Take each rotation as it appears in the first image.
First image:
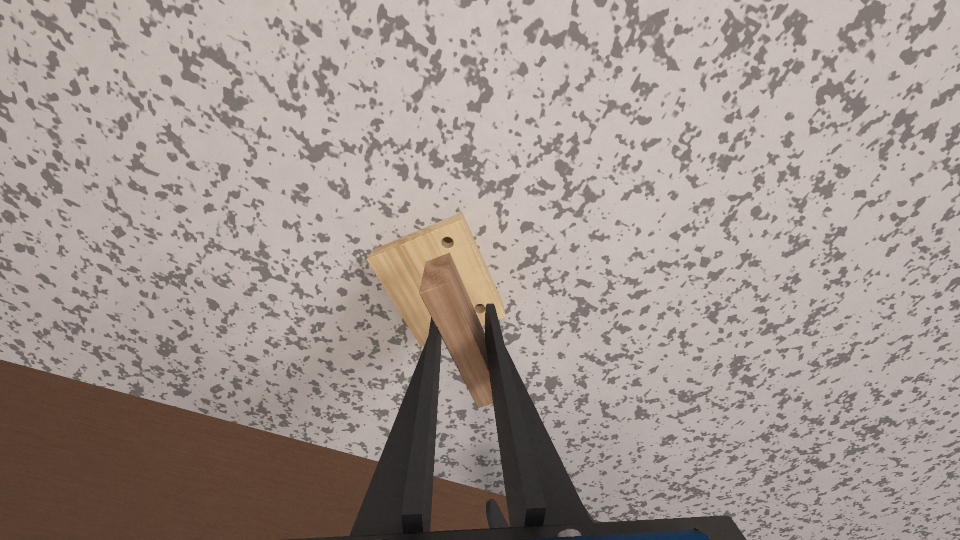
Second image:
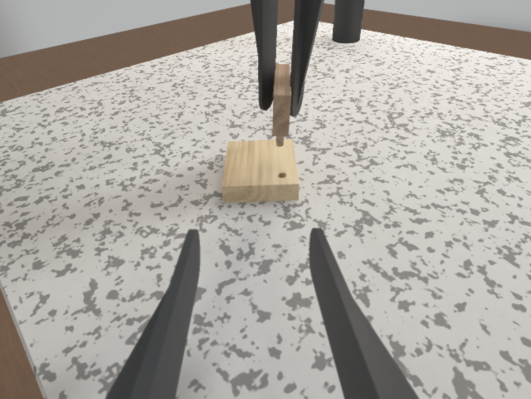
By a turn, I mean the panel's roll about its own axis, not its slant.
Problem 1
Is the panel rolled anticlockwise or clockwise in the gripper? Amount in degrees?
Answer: Anticlockwise, 22°
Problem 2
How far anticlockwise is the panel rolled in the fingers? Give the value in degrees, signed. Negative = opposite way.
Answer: 22
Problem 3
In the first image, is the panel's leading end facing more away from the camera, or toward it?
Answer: Away
